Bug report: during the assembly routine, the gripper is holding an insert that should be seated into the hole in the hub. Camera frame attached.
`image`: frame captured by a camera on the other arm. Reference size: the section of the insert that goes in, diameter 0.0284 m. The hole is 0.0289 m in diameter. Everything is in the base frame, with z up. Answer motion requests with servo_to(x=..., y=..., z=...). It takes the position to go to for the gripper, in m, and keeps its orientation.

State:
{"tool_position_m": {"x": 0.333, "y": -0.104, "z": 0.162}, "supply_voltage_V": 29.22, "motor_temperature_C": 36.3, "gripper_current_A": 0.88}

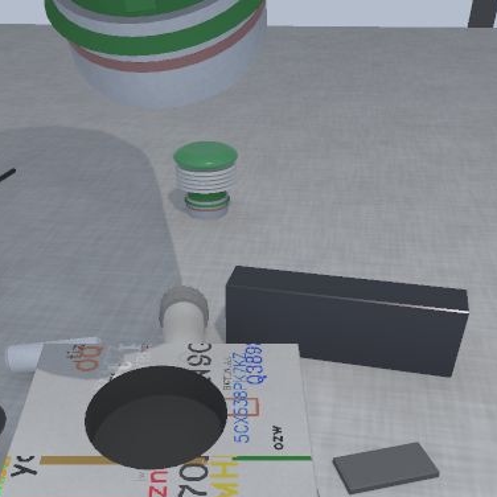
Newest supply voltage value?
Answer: 29.22 V

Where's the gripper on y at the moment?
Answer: -0.104 m
